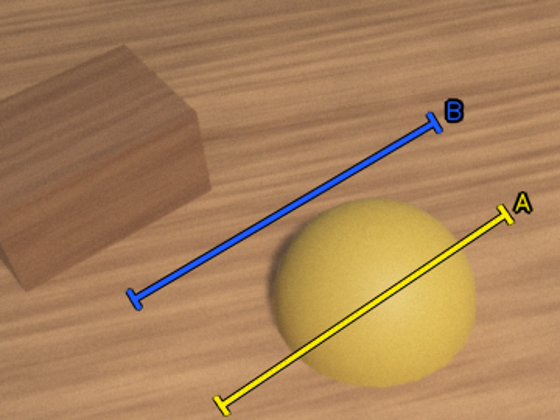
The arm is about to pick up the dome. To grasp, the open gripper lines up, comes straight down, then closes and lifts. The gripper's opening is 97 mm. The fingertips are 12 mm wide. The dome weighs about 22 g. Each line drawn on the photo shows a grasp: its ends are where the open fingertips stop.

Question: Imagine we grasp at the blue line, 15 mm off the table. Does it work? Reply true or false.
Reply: false
